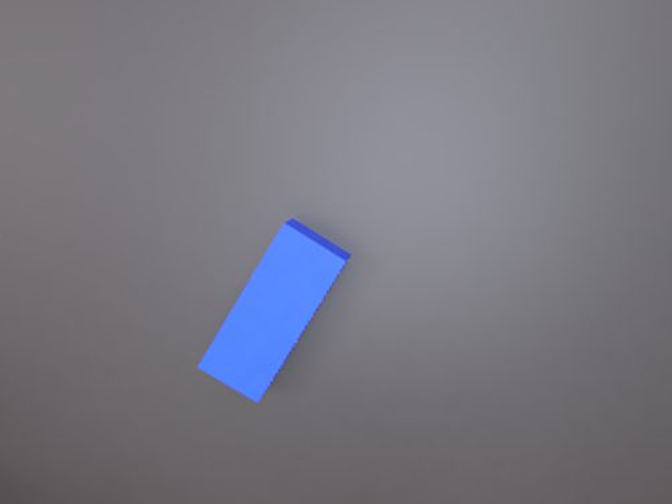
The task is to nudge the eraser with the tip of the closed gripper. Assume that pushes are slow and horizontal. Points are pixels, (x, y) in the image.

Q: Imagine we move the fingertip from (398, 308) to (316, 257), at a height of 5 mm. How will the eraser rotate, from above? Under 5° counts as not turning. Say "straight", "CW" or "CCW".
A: CCW
